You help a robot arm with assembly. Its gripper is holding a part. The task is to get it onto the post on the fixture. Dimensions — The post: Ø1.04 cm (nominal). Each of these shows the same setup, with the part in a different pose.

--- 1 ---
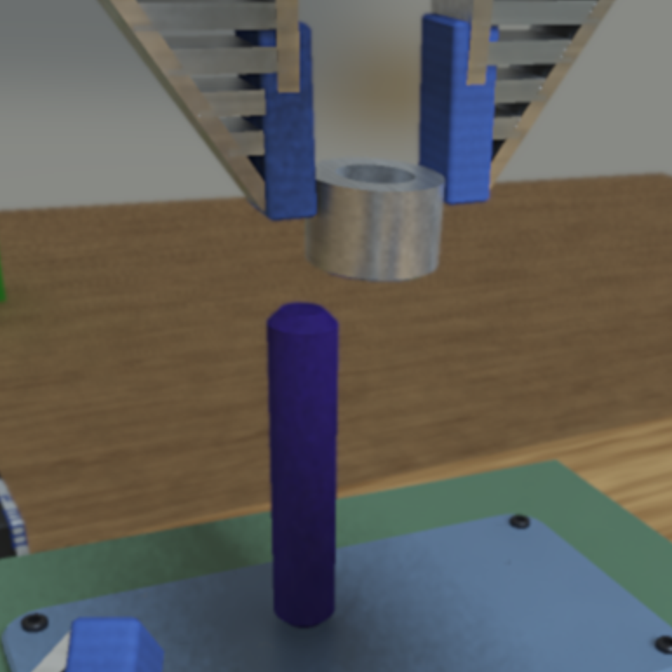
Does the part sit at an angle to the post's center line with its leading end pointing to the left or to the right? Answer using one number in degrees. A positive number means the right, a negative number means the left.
-1
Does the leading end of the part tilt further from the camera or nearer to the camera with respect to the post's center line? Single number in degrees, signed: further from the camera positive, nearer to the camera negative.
2
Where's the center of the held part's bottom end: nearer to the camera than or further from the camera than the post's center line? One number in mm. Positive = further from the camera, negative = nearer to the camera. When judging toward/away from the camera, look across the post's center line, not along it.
4.3
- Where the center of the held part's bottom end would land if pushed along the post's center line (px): (370, 302)
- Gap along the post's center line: 6.1 mm

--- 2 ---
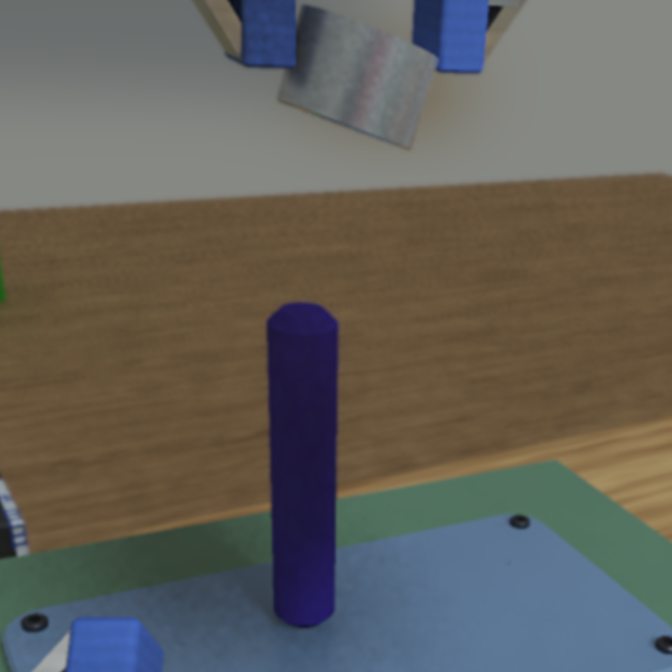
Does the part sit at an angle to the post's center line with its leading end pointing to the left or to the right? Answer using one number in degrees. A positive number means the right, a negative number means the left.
-16
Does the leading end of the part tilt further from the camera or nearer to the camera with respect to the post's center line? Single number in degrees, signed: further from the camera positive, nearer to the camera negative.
-8
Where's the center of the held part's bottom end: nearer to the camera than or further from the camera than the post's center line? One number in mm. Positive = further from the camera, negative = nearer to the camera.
6.5
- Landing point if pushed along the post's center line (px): (341, 296)
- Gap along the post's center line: 23.5 mm

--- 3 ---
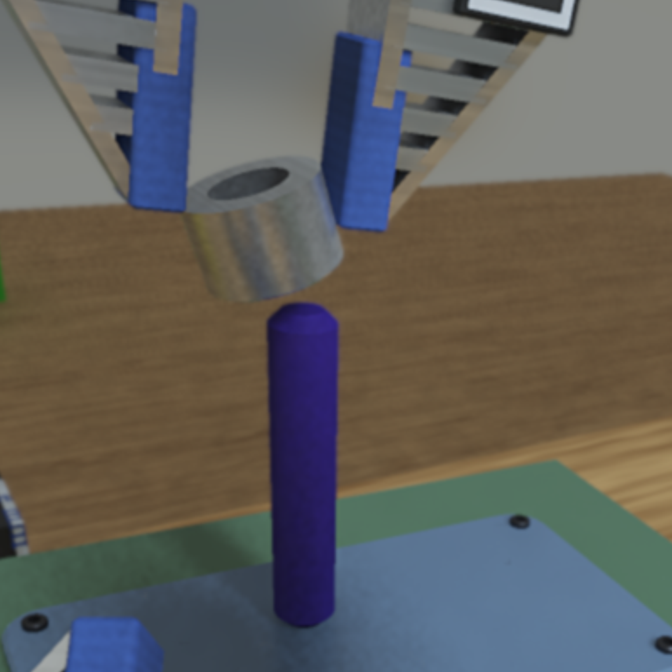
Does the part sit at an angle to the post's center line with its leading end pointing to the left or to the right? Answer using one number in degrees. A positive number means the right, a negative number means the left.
16
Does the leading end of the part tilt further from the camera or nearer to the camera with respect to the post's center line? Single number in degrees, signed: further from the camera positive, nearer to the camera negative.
5
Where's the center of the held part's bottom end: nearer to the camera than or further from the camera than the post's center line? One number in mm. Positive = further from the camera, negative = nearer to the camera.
-3.7
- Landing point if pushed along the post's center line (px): (276, 315)
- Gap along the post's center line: 6.2 mm
